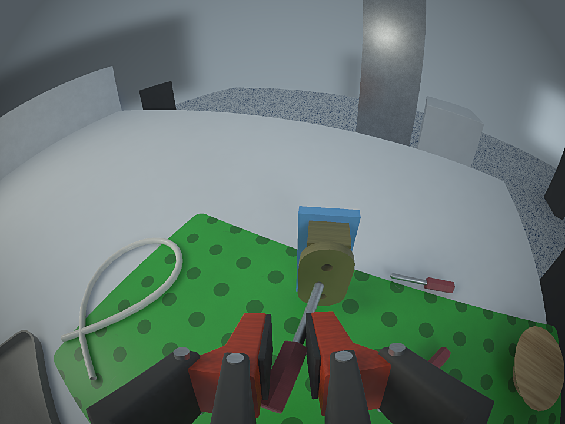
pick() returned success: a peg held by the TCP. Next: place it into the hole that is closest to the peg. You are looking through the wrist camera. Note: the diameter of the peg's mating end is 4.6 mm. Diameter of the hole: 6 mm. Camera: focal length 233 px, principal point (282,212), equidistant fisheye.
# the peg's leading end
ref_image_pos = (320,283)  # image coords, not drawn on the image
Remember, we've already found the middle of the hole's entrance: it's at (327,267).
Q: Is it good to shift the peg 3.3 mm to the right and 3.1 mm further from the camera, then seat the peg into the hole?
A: Not yet. Swing the peg's back end 13 degrees to the right and 6 degrees further from the camera, pivoting on its tip. Then make that move, and guide it straight in.
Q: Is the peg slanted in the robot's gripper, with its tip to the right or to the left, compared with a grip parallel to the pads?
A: Right
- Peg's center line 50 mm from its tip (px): (280,382)
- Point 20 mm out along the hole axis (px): (326,302)
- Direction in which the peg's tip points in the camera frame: [0.37, -0.53, 0.76]
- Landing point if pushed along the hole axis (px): (320,264)
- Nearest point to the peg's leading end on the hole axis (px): (326,286)
